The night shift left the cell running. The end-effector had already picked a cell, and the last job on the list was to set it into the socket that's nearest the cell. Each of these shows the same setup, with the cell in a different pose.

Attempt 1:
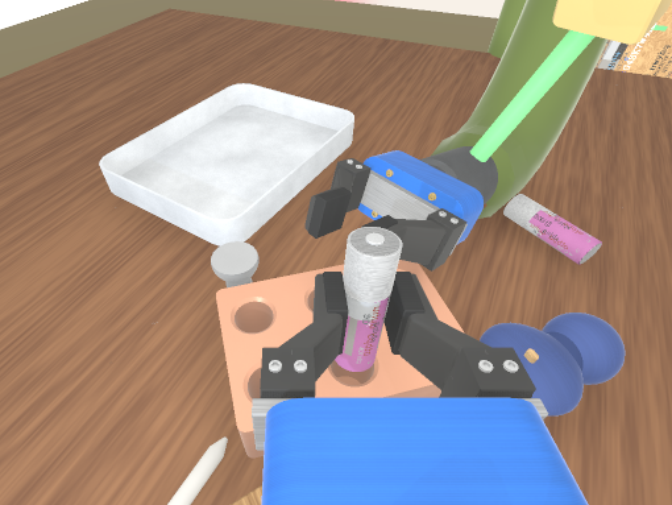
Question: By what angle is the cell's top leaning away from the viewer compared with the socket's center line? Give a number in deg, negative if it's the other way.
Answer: 8
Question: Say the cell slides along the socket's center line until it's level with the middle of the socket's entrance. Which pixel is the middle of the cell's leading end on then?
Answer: (352, 362)

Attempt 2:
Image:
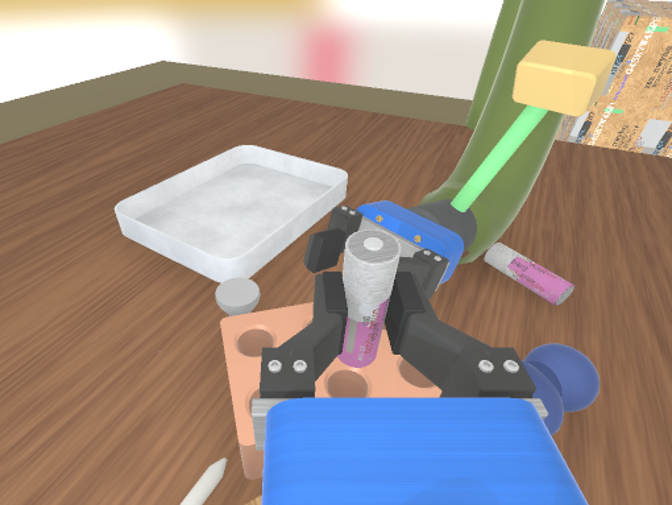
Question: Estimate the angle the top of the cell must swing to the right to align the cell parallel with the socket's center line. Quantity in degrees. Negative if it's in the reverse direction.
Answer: 0
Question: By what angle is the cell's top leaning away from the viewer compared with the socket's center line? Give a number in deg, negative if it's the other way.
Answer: -6
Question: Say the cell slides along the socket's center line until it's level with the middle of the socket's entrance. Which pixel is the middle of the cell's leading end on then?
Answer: (350, 381)

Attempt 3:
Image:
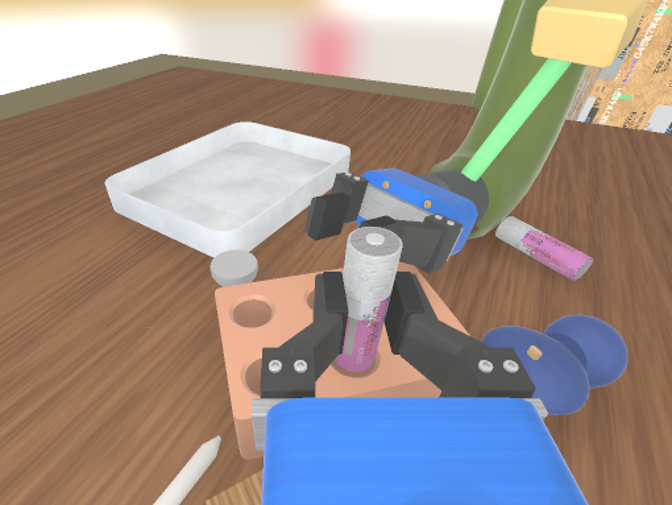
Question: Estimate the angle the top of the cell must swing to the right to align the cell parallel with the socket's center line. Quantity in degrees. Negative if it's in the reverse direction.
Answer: 0
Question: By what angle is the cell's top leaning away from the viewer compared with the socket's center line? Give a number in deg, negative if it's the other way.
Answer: 0
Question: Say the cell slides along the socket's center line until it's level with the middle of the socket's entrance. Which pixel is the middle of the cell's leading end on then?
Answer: (353, 355)
